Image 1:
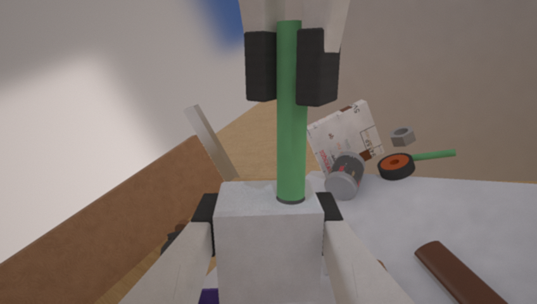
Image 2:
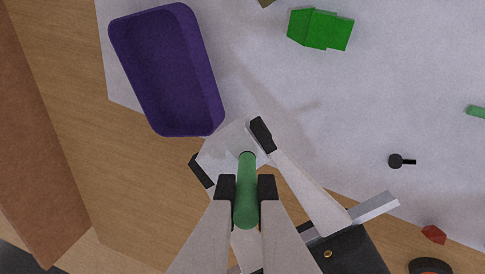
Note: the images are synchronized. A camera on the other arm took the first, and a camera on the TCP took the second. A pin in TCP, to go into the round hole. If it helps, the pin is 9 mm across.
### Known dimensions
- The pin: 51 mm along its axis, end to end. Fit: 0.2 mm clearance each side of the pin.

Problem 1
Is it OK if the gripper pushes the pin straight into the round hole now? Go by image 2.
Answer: Yes. It's lined up and straight, so guide it straight in.
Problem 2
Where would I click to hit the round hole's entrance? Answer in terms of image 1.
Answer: (290, 197)
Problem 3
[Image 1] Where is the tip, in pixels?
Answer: (290, 194)
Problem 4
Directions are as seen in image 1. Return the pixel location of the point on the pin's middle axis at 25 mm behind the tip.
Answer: (291, 117)
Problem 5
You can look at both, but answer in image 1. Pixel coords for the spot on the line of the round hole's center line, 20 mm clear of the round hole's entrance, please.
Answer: (291, 138)
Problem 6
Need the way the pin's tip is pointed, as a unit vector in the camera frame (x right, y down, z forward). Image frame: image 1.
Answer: [0.00, 0.95, 0.31]
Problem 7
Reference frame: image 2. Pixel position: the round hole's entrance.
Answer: (247, 159)
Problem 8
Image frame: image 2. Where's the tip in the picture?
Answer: (247, 159)
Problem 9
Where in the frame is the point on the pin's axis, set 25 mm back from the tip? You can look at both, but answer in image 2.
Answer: (246, 182)
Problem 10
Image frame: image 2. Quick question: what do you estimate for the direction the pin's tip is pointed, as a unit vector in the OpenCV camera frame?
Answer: [0.01, -0.30, 0.95]
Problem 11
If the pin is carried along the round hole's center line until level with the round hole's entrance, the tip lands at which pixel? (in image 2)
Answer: (247, 159)
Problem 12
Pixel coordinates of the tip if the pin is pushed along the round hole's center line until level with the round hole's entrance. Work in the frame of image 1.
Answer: (290, 197)
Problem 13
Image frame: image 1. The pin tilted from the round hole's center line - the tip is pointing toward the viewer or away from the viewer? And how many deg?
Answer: 0°
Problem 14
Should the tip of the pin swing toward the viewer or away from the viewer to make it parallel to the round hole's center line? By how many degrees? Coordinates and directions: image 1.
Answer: 0°
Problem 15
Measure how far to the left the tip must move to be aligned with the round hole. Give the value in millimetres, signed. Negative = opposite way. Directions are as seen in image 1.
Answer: 0
